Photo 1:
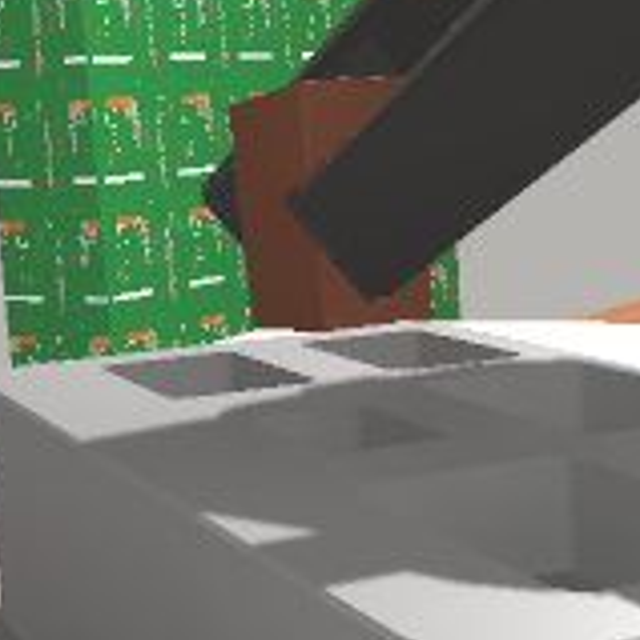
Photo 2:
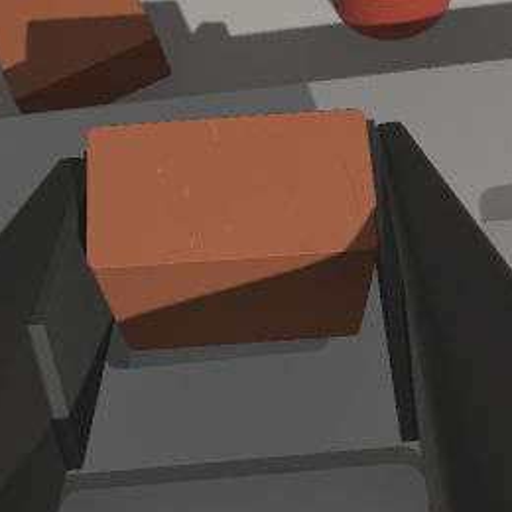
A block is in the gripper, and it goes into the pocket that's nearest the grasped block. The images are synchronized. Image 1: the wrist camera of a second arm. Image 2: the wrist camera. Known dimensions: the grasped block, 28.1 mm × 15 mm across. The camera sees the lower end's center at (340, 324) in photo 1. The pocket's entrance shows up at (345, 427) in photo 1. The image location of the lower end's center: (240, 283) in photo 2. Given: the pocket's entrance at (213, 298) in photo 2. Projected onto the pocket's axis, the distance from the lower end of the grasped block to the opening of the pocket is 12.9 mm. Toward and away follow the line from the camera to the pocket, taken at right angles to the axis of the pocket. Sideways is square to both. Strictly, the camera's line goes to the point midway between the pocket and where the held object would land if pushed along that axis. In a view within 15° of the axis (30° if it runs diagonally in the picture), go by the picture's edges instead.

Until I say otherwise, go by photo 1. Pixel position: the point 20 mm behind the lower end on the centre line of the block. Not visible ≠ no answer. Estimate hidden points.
(323, 172)

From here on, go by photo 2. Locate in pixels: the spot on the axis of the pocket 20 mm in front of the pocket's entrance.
(188, 250)

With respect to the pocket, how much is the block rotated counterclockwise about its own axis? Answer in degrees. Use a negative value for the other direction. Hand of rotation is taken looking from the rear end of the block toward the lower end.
0

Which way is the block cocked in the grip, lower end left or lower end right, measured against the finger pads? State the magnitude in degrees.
Left, 5°

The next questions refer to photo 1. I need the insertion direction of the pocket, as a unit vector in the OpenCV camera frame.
[0.05, 0.98, 0.20]

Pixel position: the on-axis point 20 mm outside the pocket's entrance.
(335, 274)

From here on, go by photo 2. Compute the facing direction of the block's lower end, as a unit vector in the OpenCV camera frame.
[0.04, 0.45, 0.89]

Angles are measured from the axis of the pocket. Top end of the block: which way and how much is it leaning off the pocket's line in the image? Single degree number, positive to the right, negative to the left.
5°

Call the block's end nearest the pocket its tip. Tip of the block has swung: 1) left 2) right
1

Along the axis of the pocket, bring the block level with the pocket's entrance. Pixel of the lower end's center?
(252, 311)

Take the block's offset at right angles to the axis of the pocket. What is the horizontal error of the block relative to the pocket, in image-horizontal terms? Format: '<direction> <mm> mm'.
right 3.9 mm

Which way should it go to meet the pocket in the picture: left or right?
Left

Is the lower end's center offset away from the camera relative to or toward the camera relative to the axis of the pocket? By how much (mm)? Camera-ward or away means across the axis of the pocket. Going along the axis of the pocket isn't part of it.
Toward, 4.1 mm

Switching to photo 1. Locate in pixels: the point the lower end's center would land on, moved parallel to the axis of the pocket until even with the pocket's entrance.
(346, 419)

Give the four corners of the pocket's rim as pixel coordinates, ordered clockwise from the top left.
(245, 419), (358, 403), (454, 436), (329, 455)

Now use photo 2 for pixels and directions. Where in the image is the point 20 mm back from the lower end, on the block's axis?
(233, 224)

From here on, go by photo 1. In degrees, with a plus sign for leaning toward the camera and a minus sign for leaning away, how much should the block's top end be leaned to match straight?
+5°

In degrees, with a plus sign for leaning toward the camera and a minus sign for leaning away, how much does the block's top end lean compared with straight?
-5°
